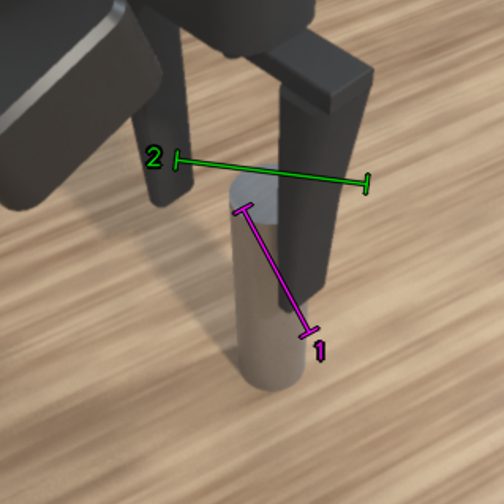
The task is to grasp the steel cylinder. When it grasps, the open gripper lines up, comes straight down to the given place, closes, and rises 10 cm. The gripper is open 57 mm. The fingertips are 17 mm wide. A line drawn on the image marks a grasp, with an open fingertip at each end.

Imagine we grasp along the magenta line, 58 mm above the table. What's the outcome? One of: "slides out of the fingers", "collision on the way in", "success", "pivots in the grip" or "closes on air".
success
